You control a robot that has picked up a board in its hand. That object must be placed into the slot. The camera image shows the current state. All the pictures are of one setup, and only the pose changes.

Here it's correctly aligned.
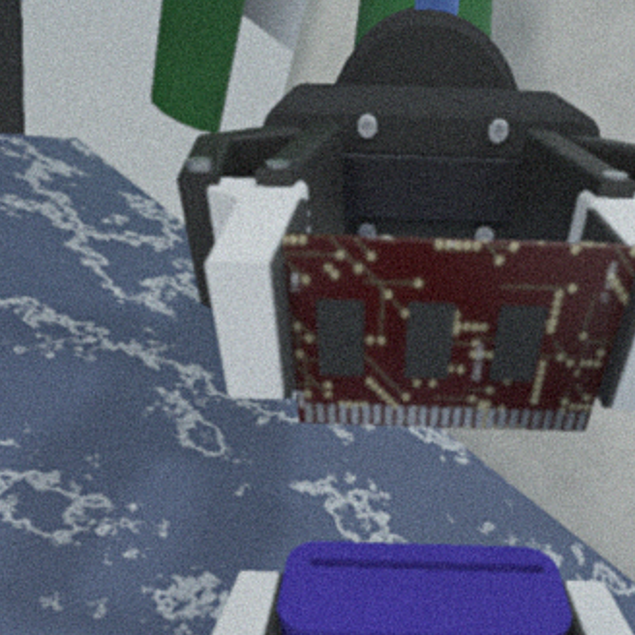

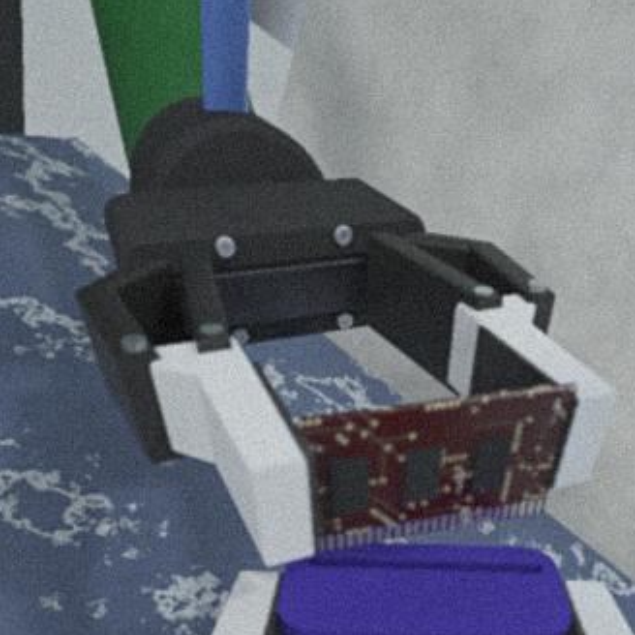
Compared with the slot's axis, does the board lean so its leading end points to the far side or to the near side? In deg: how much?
0.0 degrees
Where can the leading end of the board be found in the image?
(430, 530)

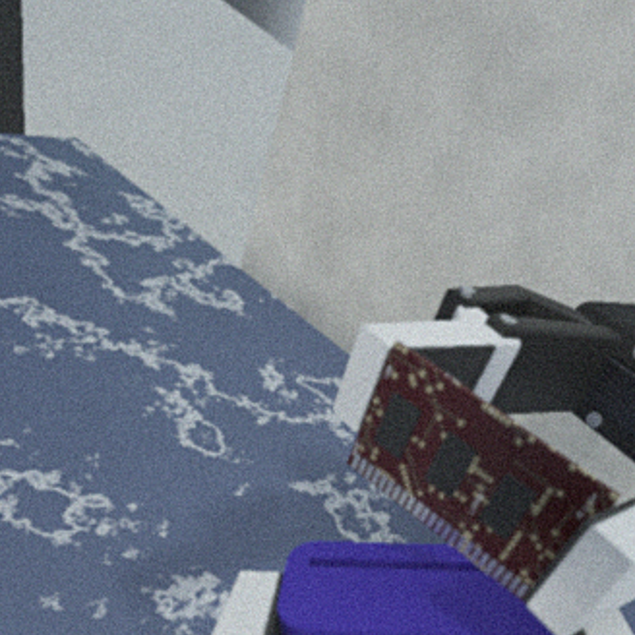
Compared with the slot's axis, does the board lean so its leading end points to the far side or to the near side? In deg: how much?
3.6 degrees to the near side
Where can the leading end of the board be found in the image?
(435, 530)

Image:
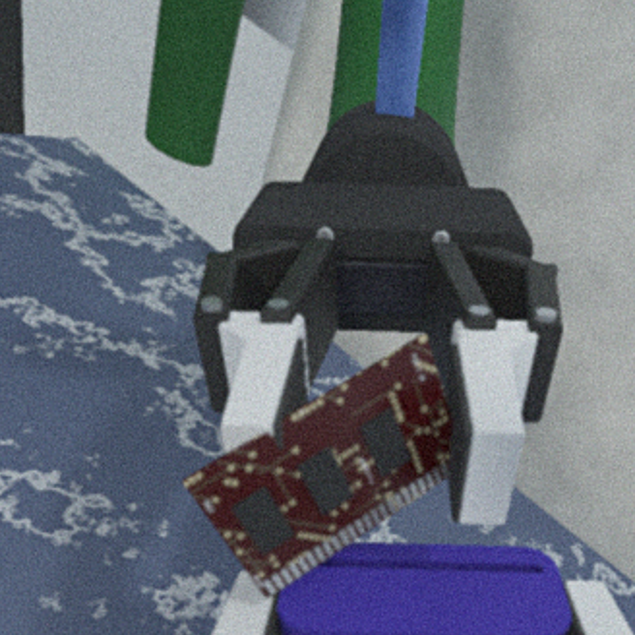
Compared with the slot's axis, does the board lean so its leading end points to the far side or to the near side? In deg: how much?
1.2 degrees to the near side
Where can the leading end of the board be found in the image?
(368, 529)

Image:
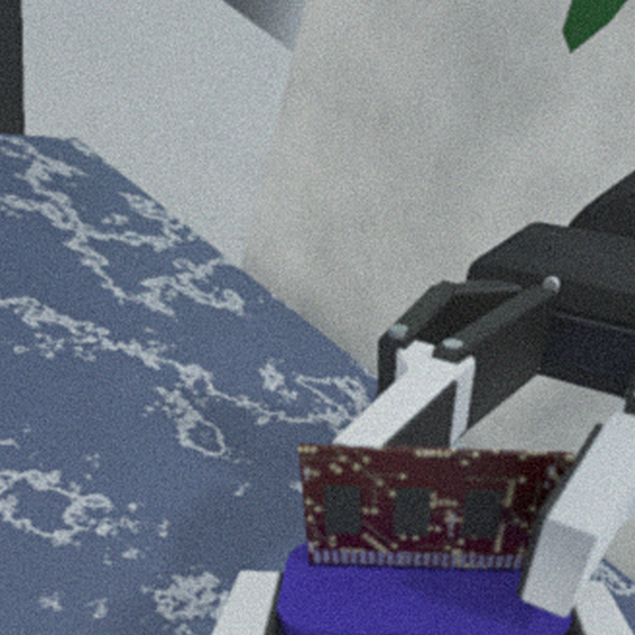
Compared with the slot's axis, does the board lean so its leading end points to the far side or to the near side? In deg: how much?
0.0 degrees
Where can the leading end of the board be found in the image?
(424, 563)

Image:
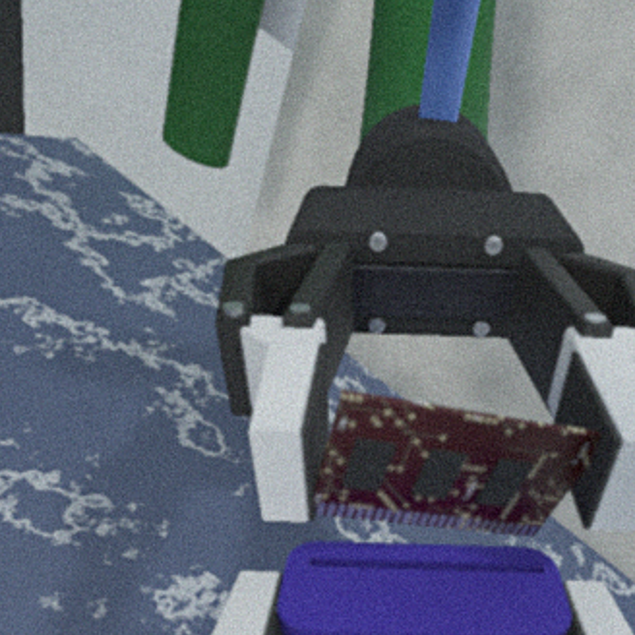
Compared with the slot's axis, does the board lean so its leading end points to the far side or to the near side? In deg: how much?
5.8 degrees to the far side
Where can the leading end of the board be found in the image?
(427, 524)

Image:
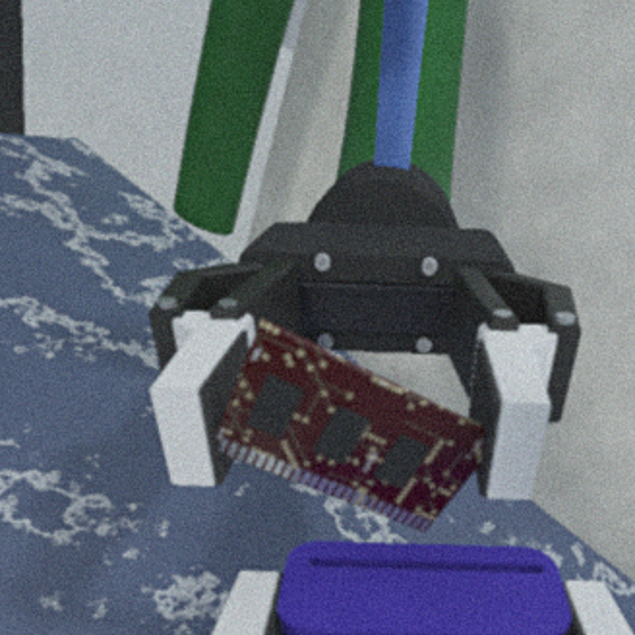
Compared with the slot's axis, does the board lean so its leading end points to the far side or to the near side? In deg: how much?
1.5 degrees to the far side
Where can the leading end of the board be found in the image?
(325, 492)

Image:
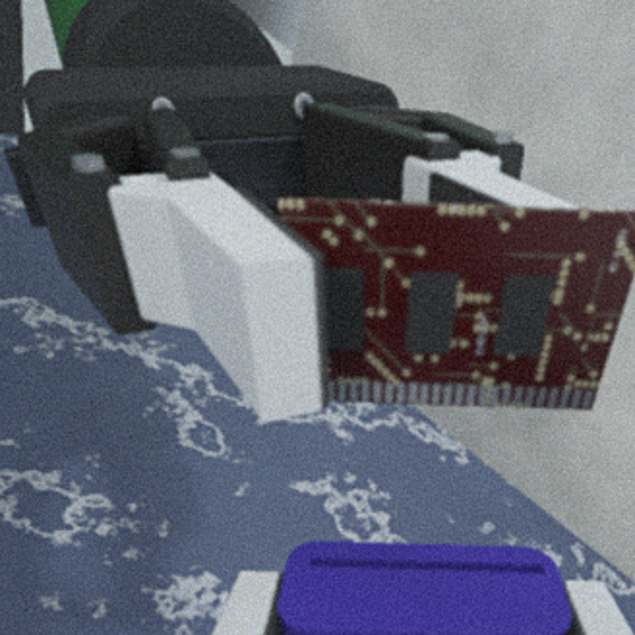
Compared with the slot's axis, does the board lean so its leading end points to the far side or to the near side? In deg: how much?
0.0 degrees
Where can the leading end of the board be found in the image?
(444, 403)
